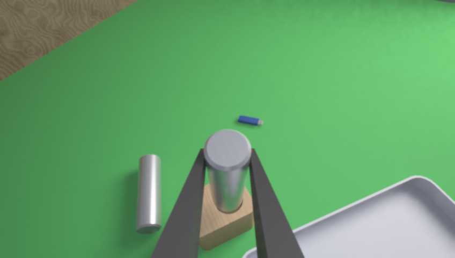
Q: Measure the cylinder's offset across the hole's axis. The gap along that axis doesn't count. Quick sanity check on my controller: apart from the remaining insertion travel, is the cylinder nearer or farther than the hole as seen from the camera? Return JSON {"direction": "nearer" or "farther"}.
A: {"direction": "nearer"}

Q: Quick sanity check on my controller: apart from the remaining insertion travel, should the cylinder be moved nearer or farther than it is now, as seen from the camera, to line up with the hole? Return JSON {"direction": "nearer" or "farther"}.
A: {"direction": "farther"}

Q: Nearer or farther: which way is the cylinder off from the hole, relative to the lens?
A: Nearer

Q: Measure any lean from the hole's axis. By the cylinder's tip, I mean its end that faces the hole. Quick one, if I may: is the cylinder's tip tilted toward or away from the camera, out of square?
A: Away

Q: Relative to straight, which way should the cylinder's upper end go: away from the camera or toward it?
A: Its upper end should go away from the camera.

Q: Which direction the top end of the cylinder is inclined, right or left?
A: It is inclined to the right.

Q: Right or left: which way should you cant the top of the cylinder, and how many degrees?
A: Left, 3 degrees

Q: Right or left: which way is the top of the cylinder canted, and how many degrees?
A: Right, 3 degrees
